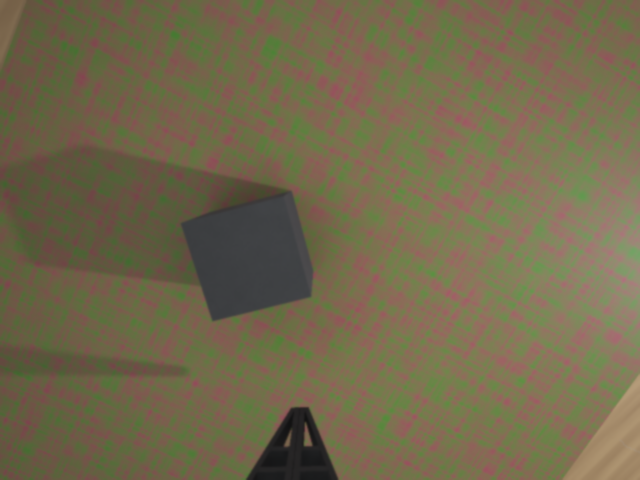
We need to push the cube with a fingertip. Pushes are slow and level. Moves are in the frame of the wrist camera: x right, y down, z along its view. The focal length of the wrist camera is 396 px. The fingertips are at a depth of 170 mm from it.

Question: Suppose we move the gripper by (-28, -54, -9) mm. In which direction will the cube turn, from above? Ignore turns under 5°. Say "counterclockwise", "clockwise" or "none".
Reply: clockwise
